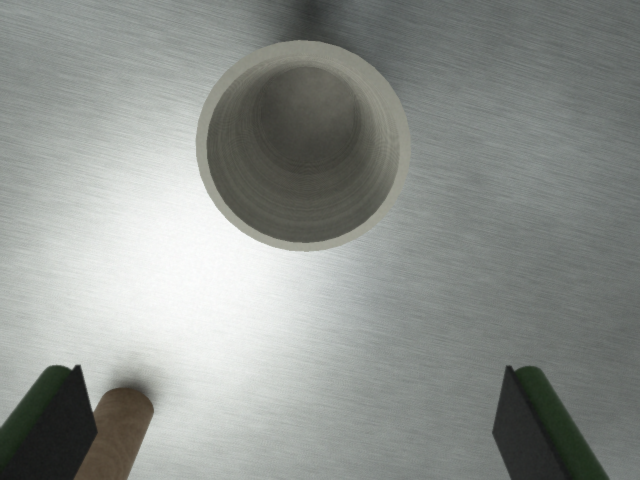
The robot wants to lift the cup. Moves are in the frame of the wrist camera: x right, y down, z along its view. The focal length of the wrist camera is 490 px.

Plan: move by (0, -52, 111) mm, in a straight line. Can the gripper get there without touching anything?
Yes.

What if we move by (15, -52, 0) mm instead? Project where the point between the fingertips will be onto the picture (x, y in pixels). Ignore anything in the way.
(366, 152)

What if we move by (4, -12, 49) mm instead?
(314, 308)
